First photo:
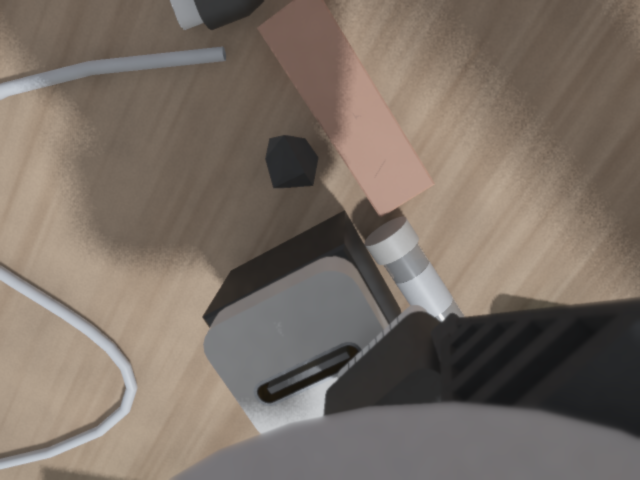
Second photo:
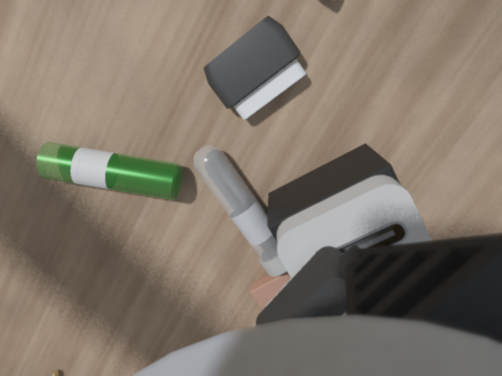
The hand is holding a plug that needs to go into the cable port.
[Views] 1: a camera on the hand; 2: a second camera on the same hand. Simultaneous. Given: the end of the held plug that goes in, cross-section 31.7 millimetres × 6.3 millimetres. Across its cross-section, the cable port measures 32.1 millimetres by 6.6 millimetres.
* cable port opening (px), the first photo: (307, 374)
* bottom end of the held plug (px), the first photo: (381, 346)
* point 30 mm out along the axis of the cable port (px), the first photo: (297, 452)
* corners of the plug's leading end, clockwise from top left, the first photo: (334, 375), (414, 300), (432, 314), (351, 388)
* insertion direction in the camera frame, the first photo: [0.05, -0.30, 0.95]
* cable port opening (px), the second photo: (358, 249)
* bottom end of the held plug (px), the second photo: (298, 282)
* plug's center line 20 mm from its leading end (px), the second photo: (305, 313)
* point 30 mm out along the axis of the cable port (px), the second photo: (383, 302)
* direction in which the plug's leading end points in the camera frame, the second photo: [0.03, -0.20, 0.98]
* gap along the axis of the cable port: 3.1 mm
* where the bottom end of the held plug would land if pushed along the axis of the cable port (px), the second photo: (298, 277)
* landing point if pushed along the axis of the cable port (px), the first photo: (380, 340)

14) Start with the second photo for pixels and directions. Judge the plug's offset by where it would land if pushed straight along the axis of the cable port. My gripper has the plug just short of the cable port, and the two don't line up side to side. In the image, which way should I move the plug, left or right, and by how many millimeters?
Right, 22.2 mm

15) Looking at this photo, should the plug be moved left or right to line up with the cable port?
It should be moved right.

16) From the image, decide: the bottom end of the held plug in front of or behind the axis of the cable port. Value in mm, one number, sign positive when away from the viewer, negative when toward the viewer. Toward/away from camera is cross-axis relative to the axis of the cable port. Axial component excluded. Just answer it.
4.9

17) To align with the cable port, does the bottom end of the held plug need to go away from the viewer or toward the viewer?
toward

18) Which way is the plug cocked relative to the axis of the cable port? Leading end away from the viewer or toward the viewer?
away

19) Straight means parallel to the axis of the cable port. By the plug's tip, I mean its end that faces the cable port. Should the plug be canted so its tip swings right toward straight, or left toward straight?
Right

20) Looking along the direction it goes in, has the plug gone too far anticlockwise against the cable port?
Yes

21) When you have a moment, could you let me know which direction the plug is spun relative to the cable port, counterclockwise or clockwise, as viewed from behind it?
Counterclockwise
